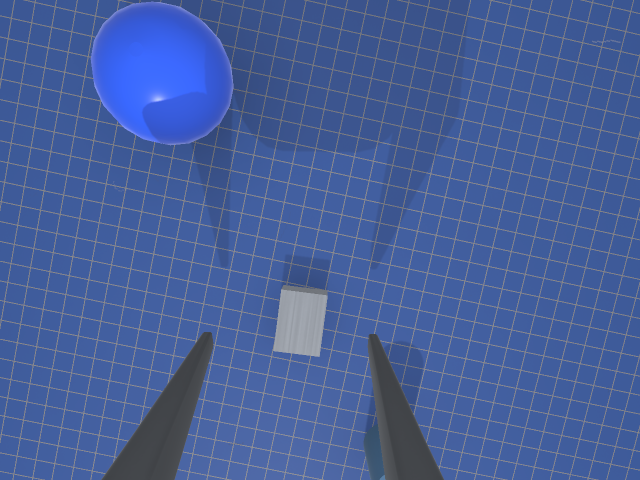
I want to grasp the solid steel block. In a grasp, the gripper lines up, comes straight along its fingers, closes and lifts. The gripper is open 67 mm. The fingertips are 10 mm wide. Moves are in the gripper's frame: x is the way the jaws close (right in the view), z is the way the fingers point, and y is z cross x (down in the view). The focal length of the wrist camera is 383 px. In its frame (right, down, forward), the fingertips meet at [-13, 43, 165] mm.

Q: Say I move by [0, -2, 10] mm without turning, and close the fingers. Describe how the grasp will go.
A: The fingers miss it, and close on air.

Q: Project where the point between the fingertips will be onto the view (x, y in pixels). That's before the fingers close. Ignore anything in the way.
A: [292, 320]

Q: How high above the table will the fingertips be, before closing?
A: 19 mm

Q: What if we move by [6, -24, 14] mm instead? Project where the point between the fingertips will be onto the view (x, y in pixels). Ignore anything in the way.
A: [305, 275]

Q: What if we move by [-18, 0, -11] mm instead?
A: [244, 357]

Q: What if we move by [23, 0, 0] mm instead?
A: [344, 340]

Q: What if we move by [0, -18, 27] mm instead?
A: [293, 271]

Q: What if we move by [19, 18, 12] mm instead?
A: [332, 352]

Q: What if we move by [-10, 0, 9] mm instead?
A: [268, 325]

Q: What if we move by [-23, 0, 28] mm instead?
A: [248, 299]
